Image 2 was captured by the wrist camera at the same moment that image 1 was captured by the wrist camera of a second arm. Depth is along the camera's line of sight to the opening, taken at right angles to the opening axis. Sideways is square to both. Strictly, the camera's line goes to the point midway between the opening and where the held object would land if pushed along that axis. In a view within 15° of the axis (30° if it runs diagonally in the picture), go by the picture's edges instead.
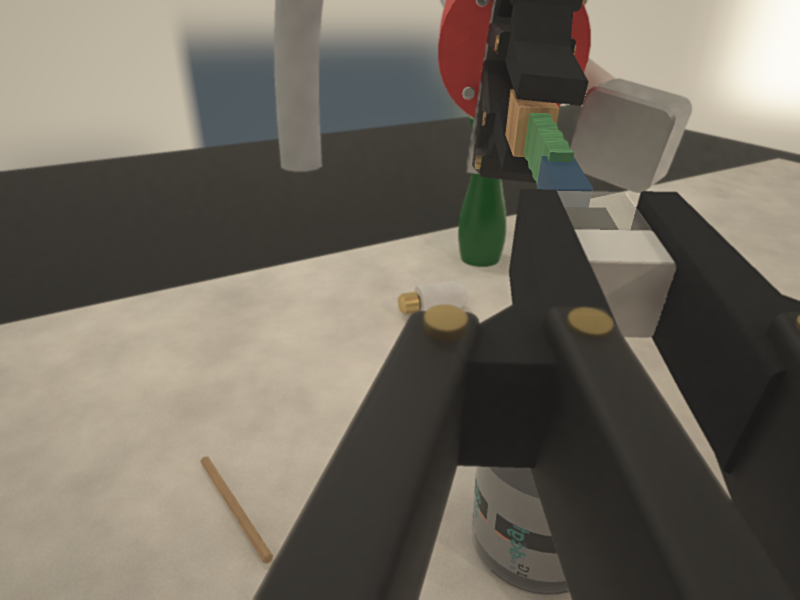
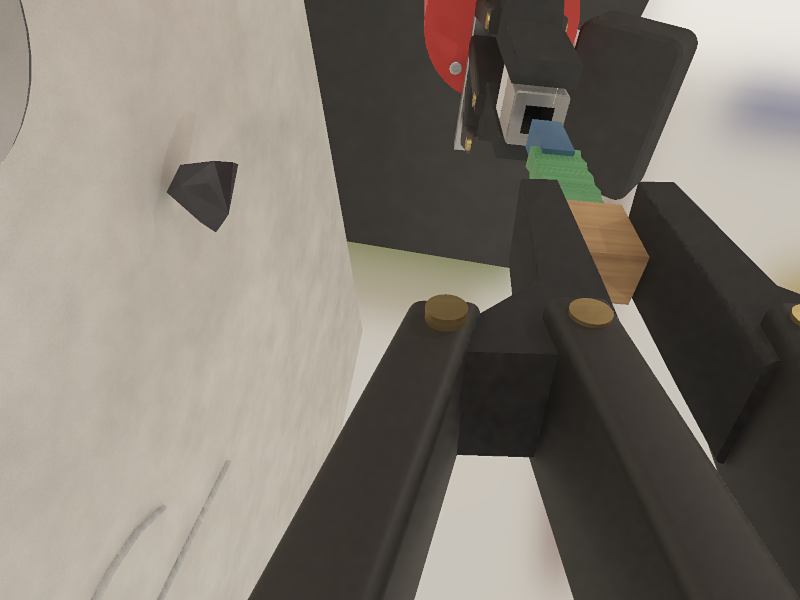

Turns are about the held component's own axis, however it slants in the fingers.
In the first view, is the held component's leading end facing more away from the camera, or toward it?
toward

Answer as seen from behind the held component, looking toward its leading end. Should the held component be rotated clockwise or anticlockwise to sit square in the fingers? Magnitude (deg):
4.4° anticlockwise

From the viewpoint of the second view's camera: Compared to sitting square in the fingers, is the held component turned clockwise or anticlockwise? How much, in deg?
4.4° clockwise

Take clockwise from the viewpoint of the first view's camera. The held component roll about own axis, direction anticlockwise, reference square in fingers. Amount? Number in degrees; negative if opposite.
4.4

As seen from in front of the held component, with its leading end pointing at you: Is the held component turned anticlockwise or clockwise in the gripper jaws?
anticlockwise
